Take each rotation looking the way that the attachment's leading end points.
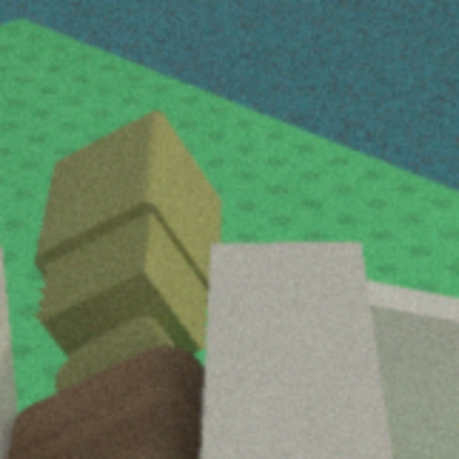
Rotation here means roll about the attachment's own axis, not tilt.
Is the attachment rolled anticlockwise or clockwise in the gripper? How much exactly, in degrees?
Anticlockwise, 29°
